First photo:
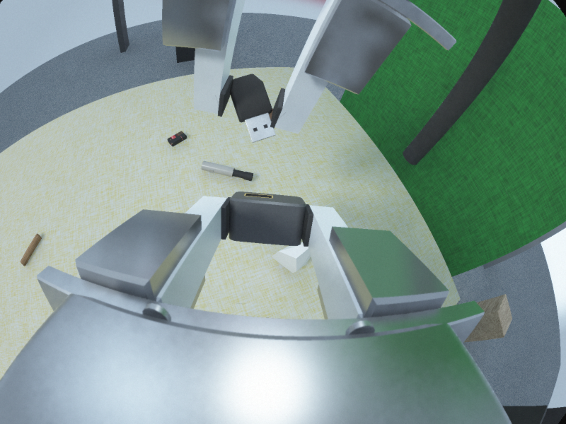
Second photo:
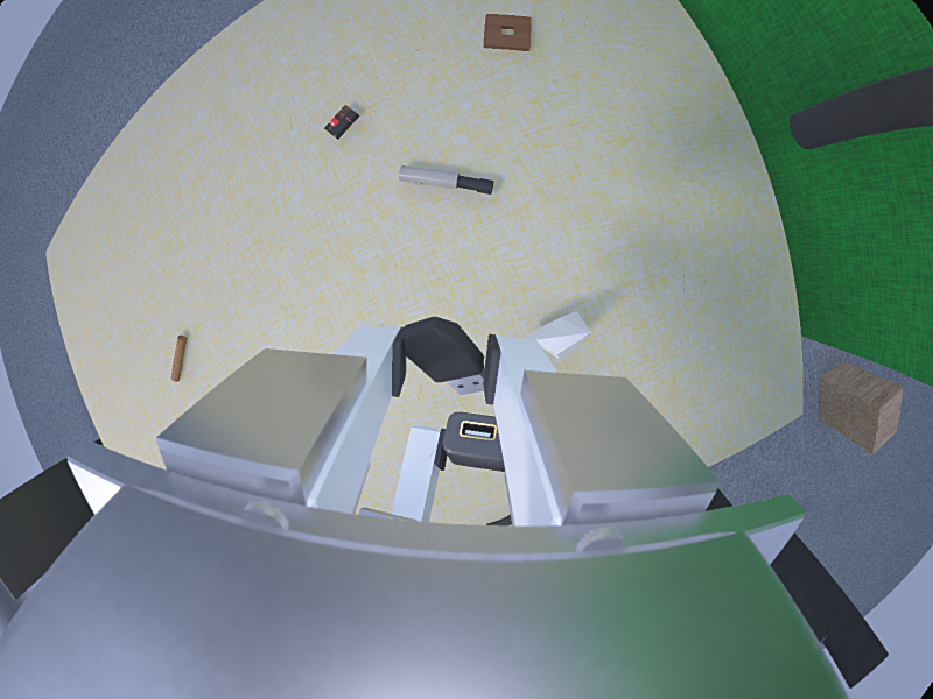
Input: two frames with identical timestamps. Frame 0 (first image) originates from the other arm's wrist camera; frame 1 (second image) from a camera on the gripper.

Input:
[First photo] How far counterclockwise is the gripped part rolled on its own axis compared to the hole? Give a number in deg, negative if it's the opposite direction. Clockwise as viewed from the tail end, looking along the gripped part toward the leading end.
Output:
8

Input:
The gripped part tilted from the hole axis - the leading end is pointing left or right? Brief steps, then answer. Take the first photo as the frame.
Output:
Leading end at (263, 139)
30 mm back along its center line: (245, 84)
If it were straight, that would be at (269, 81)
The difference has a component of 24.1 px left
At about 2.02 px/mm, that's 24.1 / 2.02 = 11.9 mm
Its tail end leans asin(11.9 / 30) = 23° that way, so its leading end points right
=> Right

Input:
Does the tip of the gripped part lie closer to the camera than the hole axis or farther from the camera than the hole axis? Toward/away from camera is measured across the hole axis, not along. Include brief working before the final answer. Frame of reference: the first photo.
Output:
The first photo: leading end at (263, 139), hole at (258, 195)
The second photo: leading end at (476, 386), hole at (478, 430)
Let g be the gap along the axis, d the offset away from the first photo's camera, and s the offset to the right in the first photo
s ≈ 0.0 mm
In the first photo it looks 28.1 mm out along the axis: 0.97 g + 0.22 d = 28.1
In the second photo it looks 14.3 mm out along the axis: 0.32 g + 0.92 d - 0.23 s = 14.3
Solving: g = 27.6 mm, d = 5.9 mm
=> Farther

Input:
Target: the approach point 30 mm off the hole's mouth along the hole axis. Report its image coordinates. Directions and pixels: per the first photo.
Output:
(264, 133)

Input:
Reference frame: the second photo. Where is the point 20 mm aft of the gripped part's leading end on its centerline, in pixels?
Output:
(446, 355)

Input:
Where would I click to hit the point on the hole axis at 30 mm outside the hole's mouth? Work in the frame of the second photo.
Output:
(474, 400)

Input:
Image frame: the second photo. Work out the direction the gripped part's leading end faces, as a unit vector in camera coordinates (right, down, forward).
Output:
[0.48, 0.51, 0.71]

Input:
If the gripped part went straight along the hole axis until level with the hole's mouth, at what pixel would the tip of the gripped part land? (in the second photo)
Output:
(480, 416)

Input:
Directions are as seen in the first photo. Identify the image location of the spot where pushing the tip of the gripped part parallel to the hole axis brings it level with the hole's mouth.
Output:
(259, 193)
